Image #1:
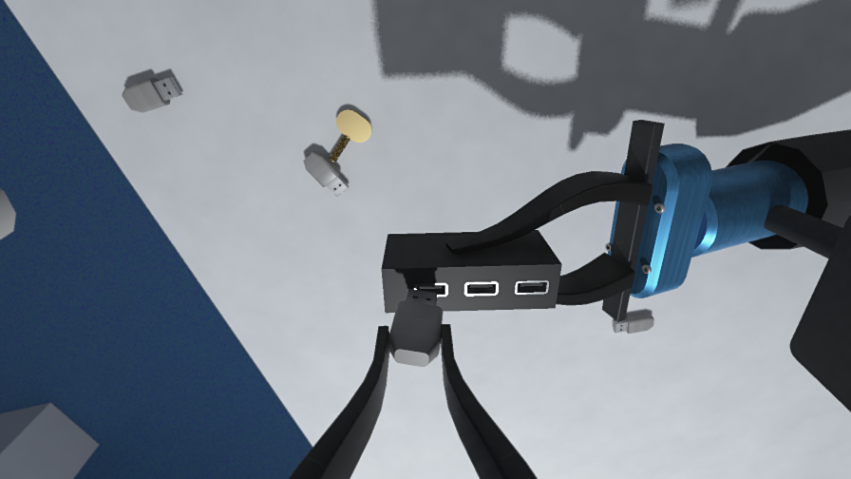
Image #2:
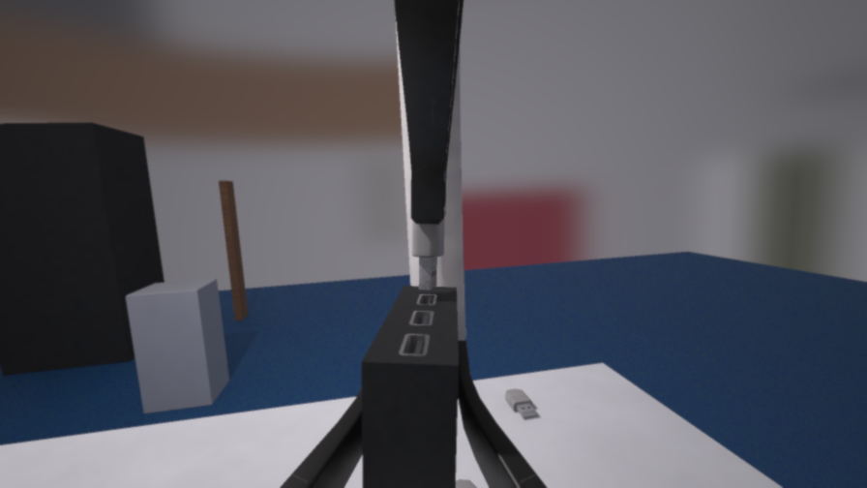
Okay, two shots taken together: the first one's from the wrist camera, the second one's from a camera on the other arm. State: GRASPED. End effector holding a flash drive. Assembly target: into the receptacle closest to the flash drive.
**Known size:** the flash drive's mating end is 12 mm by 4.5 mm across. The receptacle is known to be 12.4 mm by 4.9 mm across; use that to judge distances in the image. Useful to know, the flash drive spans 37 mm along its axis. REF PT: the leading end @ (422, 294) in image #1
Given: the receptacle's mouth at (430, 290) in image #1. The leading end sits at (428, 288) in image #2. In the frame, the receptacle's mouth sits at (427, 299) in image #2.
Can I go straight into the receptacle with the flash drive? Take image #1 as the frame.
No. Swing the flash drive's back end 6° to the right, pivoting on its leading end. Roll it 8° anticlockwise, as seen from its back end. Move the flash drive 0.0036 m to the right. Then guide it straight in.
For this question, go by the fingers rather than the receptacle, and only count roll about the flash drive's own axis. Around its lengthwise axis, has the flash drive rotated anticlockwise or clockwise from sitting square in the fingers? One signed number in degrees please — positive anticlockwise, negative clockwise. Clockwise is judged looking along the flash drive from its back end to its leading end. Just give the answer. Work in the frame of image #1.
-8
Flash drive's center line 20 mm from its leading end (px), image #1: (417, 325)
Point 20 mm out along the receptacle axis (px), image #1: (432, 319)
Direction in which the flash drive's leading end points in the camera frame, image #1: [0.09, -0.44, 0.90]
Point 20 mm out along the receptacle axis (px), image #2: (427, 245)
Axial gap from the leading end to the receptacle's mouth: 0.0034 m
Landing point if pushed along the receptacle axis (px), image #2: (427, 296)
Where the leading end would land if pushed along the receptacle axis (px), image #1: (422, 290)
